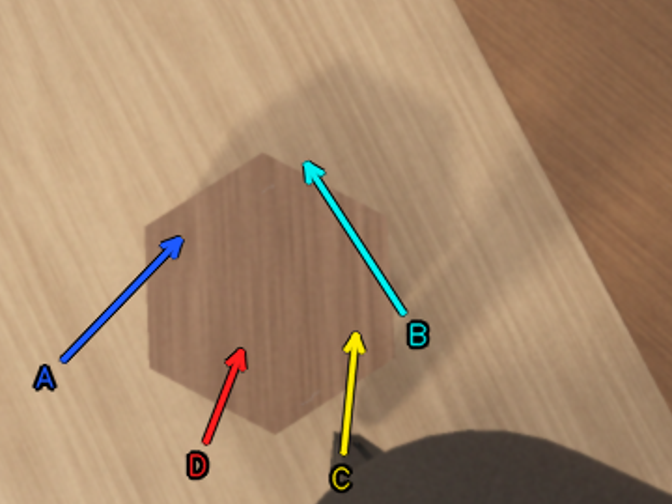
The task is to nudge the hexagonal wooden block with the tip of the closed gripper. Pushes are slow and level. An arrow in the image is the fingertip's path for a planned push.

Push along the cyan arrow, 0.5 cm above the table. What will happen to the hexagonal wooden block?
It slides, and turns counterclockwise by about 25° (seen from above).
